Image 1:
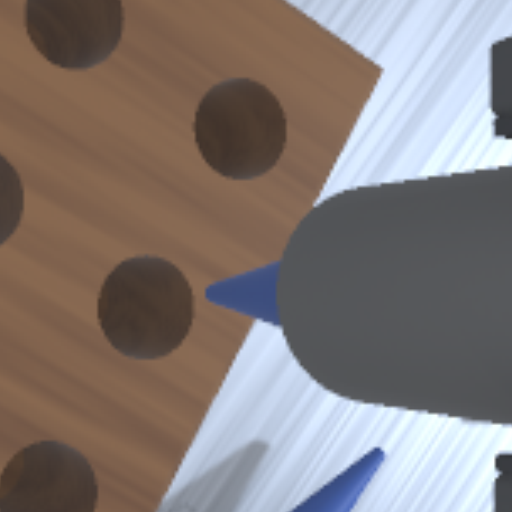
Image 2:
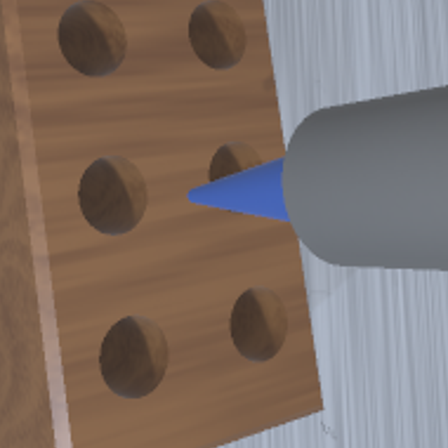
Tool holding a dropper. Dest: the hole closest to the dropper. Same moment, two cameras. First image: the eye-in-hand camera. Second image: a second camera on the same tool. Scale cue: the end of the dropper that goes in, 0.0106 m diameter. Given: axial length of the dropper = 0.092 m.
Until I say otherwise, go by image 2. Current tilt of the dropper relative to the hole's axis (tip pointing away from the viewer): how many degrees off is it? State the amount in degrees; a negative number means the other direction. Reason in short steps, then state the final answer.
Tip at [193, 195]
30 mm back along its center line: [348, 184]
If it were straight, that would be at [344, 183]
The difference has a component of 3.7 px away from the viewer
At about 6.24 px/mm, that's 3.7 / 6.24 = 0.6 mm
Its tail end leans asin(0.6 / 30) = 1° that way, so its tip points toward the viewer
Answer: -1
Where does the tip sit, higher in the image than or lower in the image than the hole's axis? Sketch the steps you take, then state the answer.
Tip at [193, 195], hole at [113, 195]
Gap along the axis ≈ 19.7 mm
Pushed straight in, it lands at [125, 201]
Its miss has a component of 7.4 px toward the bottom of the picture
Scale that way ≈ 5.97 px/mm
Offset = 7.4 / 5.97 = 1.2 mm
Answer: Lower
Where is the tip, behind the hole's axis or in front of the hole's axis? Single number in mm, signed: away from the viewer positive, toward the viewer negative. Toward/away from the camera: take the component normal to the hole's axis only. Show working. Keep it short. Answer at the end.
Image 2: tip at [193, 195], hole at [113, 195]
Image 1: tip at [213, 293], hole at [146, 307]
Let g be the gap along the axis, d the offset away from image 2's camera, and s the offset downward in image 2
s ≈ 1.2 mm
In image 2 it looks 11.7 mm out along the axis: 0.5 g + 0.87 d - 0.01 s = 11.7
In image 1 it looks 7.2 mm out along the axis: 0.43 g - 0.8 d + 0.43 s = 7.2
Solving: g = 19.6 mm, d = 2.2 mm
Answer: +2.2
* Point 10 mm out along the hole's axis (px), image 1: [182, 310]
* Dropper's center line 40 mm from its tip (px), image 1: [461, 295]
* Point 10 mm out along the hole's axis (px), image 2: [145, 191]
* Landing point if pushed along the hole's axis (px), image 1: [137, 290]
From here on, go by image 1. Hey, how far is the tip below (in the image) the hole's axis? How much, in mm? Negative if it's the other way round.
-2.2
